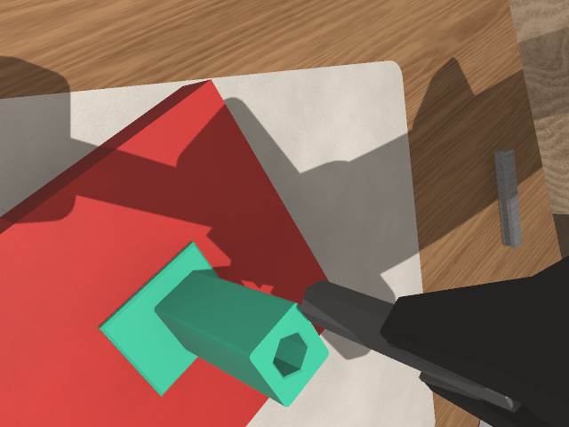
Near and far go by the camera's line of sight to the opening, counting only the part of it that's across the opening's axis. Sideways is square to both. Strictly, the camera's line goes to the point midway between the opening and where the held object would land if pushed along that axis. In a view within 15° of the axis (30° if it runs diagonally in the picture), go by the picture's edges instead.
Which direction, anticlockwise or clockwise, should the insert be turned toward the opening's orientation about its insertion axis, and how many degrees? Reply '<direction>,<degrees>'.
clockwise,9
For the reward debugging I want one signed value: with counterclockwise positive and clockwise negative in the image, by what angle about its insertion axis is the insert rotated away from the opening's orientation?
9°
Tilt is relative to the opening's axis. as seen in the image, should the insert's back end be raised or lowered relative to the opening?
it should be raised.
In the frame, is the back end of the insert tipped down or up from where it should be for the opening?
down
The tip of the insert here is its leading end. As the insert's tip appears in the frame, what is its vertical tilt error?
Tip tilted up
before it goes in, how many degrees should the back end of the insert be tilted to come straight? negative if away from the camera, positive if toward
+3°
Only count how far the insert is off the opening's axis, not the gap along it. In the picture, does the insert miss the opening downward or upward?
It misses upward in the picture.
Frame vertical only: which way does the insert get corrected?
Toward the bottom
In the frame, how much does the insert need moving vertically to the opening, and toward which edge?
16 mm, toward the bottom edge
